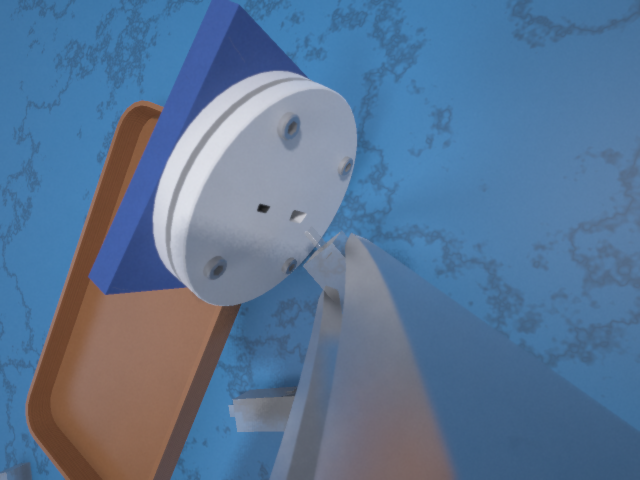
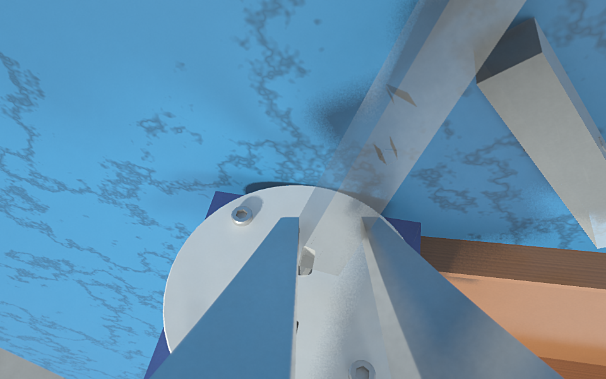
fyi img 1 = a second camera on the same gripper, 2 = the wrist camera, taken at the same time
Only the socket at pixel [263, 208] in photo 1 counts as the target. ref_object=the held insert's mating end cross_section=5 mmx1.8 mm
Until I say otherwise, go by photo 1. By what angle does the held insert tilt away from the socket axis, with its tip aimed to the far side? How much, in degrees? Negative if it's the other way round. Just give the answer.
-26

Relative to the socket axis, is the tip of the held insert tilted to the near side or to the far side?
Near side

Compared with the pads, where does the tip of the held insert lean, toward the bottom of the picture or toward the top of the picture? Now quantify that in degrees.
24 degrees up

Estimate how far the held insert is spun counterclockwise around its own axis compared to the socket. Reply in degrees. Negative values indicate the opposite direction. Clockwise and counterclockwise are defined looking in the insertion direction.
+10

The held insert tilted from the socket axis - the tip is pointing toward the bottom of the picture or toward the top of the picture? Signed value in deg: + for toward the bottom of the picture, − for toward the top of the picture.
-15

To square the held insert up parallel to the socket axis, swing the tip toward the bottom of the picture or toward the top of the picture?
Down

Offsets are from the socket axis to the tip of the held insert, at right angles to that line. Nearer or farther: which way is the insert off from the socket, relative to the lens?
Farther
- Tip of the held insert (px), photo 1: (307, 229)
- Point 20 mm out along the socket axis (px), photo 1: (317, 245)
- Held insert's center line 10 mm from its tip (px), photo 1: (329, 254)
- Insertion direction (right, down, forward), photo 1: [-0.77, -0.52, 0.38]
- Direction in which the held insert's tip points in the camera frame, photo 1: [-0.65, -0.76, -0.06]
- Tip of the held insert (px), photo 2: (302, 270)
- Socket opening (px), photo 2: (292, 329)
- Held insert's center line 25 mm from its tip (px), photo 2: (346, 200)
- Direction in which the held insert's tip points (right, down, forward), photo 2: [-0.41, 0.76, 0.51]
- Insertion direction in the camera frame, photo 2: [0.00, 0.60, 0.80]
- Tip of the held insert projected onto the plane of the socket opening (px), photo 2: (302, 285)
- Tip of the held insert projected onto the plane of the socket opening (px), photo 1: (285, 215)

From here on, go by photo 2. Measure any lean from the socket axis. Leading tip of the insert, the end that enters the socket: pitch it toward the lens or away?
Away

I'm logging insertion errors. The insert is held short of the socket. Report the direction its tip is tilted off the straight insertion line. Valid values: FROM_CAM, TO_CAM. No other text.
TO_CAM
